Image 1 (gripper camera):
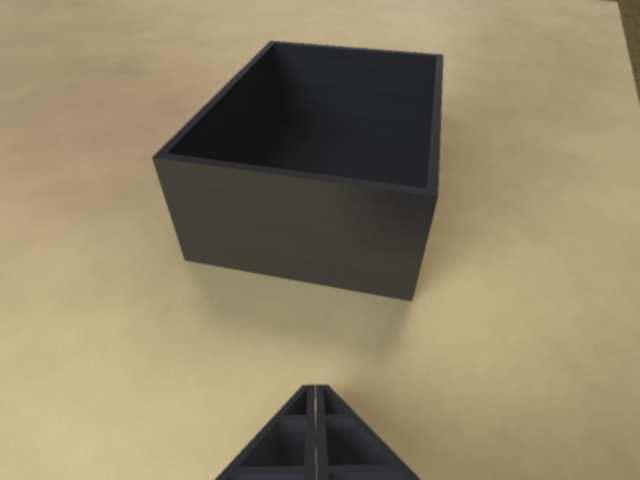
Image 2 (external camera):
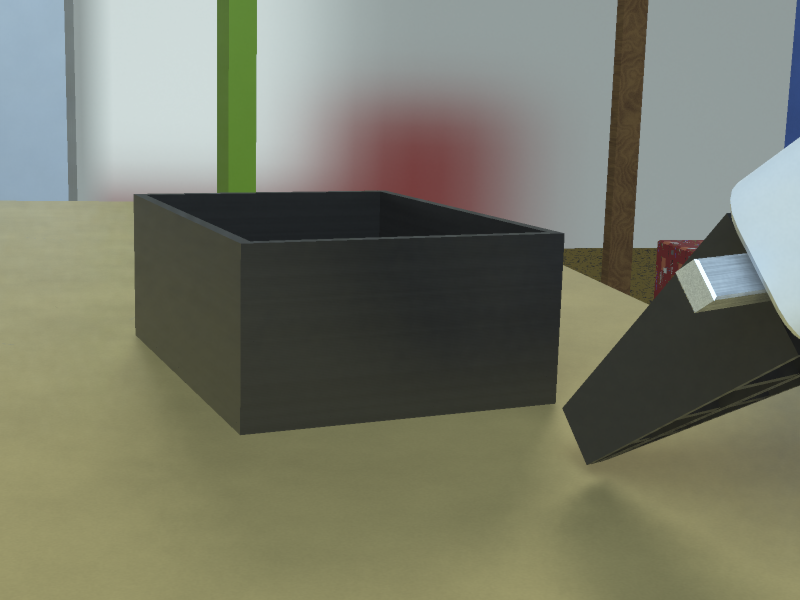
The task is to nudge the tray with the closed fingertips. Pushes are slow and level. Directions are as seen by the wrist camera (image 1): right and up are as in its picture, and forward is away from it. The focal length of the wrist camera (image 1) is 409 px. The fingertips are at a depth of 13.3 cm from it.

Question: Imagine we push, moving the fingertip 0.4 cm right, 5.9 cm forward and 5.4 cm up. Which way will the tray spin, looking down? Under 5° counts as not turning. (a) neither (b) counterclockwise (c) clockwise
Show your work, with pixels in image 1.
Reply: The push goes from (315, 409) to (324, 241).
In image 1, it goes mostly up.
The center of mass is at (327, 158). Projected to the push's height, it's at (327, 175).
The push's line passes through the center of mass.
Pushing up, through the center of mass, slides it with almost no turn.
Answer: a
